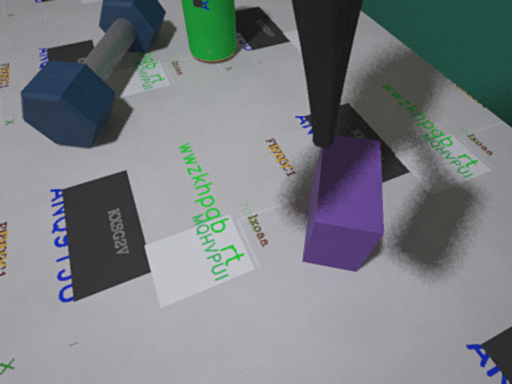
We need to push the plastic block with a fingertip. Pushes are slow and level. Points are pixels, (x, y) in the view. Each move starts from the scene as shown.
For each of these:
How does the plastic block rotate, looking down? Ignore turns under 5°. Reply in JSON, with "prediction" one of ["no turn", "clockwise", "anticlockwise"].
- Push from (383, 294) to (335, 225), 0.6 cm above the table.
{"prediction": "clockwise"}
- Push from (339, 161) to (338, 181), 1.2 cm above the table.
{"prediction": "no turn"}
